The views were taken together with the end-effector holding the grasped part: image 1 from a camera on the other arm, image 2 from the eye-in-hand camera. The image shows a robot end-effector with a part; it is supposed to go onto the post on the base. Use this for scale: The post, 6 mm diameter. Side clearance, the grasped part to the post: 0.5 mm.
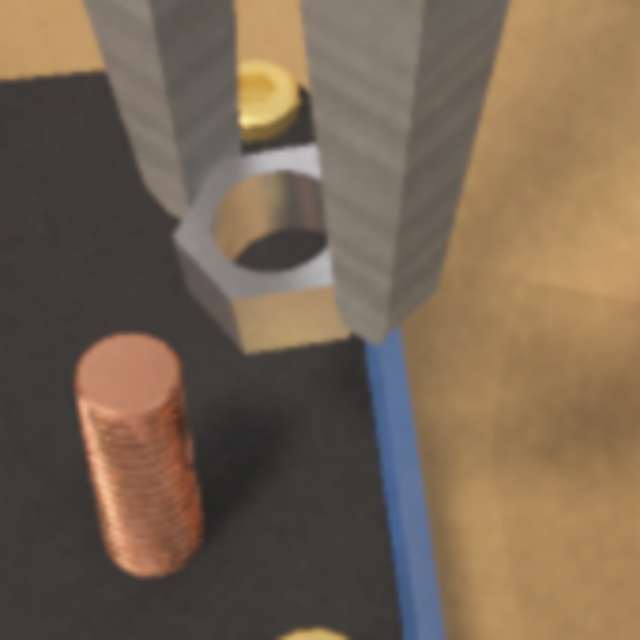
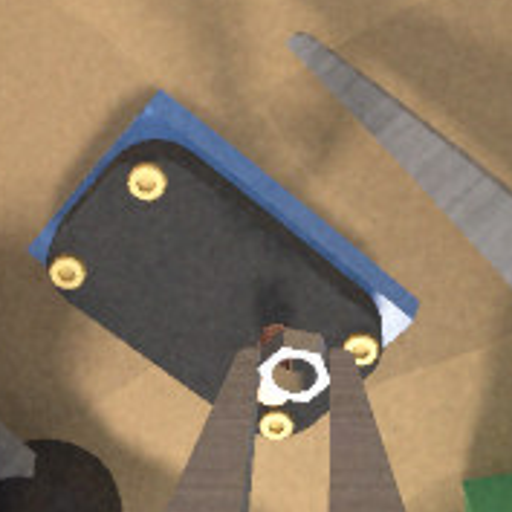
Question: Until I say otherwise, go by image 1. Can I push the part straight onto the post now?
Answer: No. Tilt the part's tail end 5° right and 3° away from the camera, pivoting on its leading end. Move the part 9 mm left and 3 mm towards the camera. Then slide it straight on.
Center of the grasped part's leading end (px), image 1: [289, 278]
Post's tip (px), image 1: [127, 372]
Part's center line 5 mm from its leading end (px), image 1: [276, 221]
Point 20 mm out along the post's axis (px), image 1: [84, 118]
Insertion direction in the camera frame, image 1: [0.08, 0.63, 0.77]
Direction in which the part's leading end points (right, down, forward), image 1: [0.17, 0.58, 0.80]
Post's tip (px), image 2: [272, 391]
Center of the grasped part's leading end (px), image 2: [296, 354]
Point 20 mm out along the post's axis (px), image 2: [266, 470]
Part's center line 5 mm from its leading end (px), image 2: [294, 375]
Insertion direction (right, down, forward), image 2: [-0.01, -0.62, 0.79]
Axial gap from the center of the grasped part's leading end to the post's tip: 3 mm
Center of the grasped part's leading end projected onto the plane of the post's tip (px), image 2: [297, 344]
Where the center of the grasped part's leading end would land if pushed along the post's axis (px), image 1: [291, 312]
